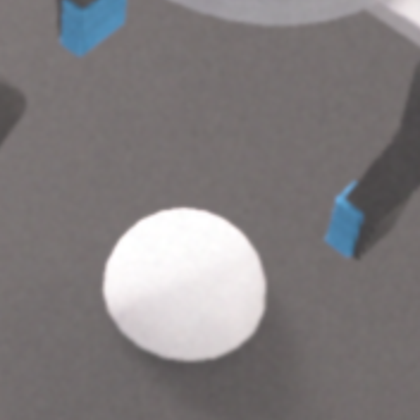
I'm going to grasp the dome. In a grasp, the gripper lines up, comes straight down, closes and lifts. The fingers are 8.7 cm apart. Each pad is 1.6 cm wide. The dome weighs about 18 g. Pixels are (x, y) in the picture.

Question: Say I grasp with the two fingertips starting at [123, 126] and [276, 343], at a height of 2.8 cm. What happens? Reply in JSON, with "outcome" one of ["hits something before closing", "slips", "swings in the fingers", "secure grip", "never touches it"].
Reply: {"outcome": "never touches it"}
